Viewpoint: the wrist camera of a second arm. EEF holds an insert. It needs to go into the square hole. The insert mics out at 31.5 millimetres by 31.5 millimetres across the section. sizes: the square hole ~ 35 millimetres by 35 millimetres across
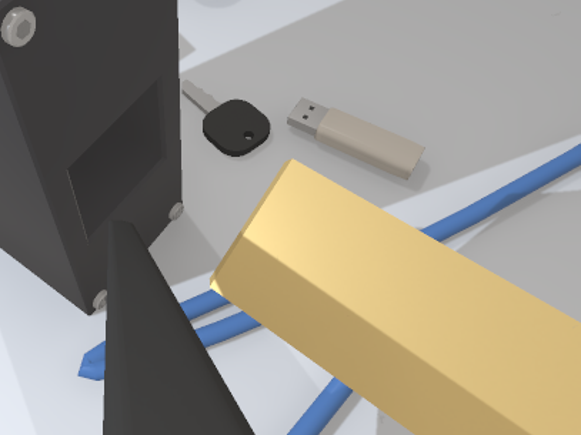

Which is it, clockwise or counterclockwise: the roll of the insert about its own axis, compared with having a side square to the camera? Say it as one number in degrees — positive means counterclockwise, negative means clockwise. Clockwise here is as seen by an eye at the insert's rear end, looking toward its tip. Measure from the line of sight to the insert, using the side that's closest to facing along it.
+2
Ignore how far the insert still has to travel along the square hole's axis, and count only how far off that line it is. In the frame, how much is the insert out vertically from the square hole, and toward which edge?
4 mm, toward the top edge
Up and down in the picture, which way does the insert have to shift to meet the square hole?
Down
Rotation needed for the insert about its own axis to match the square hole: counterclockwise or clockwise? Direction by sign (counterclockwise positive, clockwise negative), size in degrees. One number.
-29
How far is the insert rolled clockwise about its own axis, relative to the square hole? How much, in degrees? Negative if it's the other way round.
-29
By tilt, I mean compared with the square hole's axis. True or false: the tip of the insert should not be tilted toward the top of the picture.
True
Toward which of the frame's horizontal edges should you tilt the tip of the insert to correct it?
Toward the bottom edge
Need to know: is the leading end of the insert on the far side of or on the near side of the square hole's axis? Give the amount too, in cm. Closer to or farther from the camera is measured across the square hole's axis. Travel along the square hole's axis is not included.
Near side, 0.7 cm
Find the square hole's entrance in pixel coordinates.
x=123, y=163
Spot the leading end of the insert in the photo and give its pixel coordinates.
x=259, y=226
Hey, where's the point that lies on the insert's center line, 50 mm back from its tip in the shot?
x=476, y=365
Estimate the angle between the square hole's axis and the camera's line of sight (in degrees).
65 degrees
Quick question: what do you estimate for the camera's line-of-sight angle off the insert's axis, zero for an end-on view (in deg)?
79 degrees
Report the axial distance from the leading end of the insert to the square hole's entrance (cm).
4.1 cm
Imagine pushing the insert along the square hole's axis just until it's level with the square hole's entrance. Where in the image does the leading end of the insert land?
x=121, y=144
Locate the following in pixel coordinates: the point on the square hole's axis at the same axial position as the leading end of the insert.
x=256, y=244
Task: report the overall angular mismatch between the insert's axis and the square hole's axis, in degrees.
2 degrees
